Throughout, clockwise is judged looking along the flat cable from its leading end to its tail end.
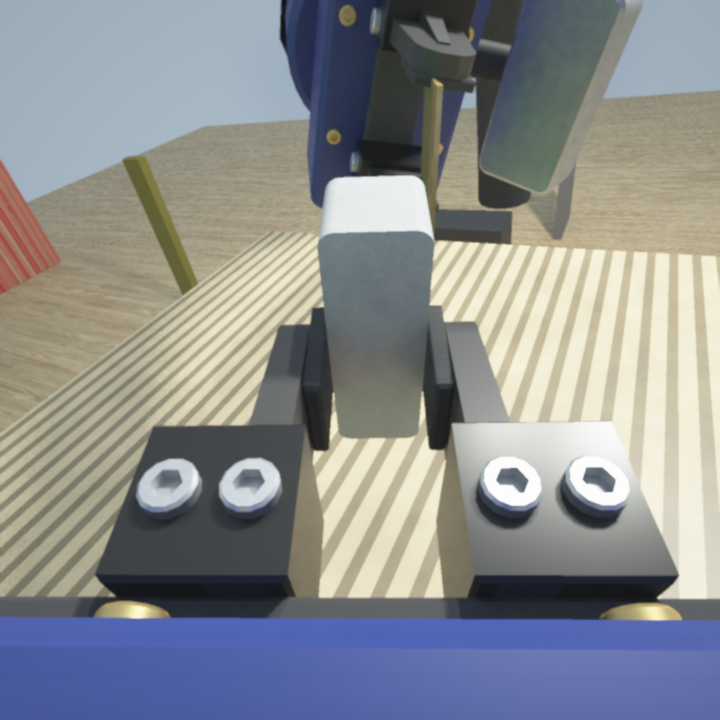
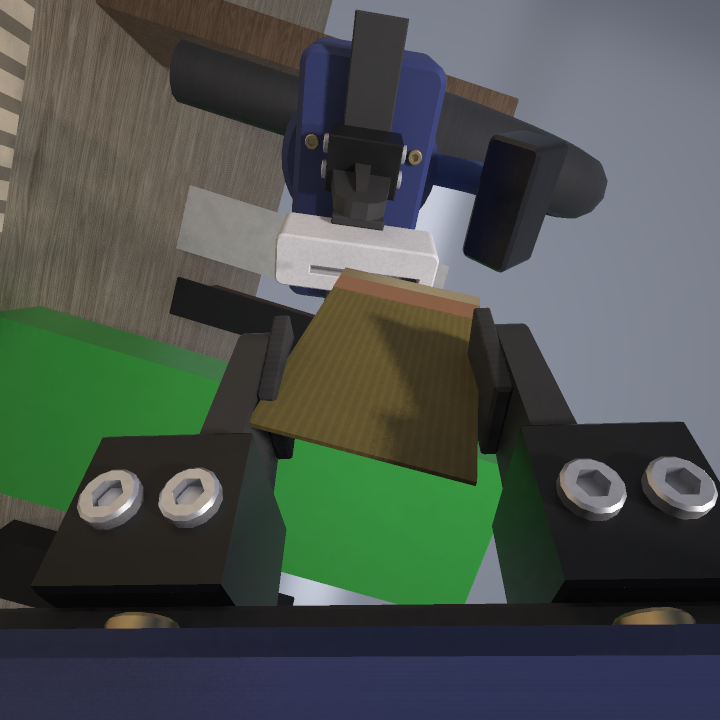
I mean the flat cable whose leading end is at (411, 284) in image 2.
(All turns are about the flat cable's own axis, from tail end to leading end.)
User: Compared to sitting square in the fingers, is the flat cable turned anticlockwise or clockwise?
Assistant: anticlockwise
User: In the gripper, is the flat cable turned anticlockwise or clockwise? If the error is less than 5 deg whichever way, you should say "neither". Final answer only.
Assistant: anticlockwise
